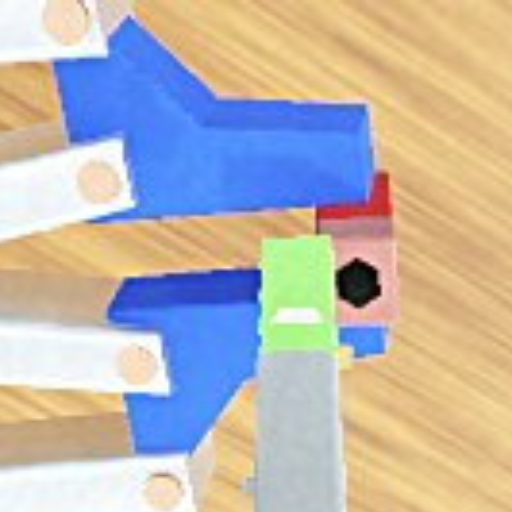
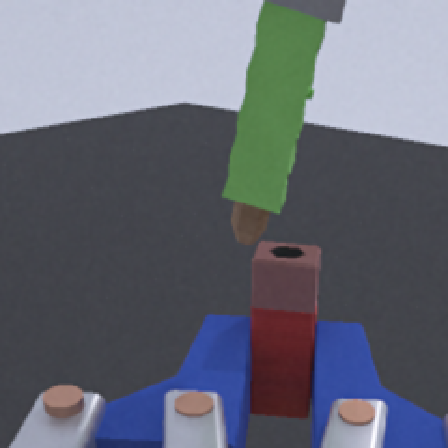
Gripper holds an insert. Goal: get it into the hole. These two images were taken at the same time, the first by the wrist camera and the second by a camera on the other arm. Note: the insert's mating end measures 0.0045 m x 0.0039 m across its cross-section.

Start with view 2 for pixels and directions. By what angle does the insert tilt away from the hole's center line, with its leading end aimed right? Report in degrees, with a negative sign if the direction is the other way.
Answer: -11.4
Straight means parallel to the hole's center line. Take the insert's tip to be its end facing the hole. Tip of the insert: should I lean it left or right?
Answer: Right.
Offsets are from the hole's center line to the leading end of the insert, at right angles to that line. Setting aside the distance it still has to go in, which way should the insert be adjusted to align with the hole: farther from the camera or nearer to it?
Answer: Farther
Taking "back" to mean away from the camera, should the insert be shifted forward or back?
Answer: back
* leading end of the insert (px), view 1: (298, 243)
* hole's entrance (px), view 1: (357, 283)
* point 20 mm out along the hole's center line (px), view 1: (361, 354)
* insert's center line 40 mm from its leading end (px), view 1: (301, 487)
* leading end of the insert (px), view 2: (244, 241)
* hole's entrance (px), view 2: (287, 252)
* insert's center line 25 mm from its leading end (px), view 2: (290, 34)
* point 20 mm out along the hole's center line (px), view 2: (293, 96)
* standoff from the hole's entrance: 3.0 mm
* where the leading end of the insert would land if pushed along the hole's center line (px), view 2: (244, 263)
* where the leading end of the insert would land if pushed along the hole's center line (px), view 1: (298, 233)
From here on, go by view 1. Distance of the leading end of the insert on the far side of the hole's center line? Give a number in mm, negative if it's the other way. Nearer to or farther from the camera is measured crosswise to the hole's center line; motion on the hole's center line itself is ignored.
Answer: -4.7
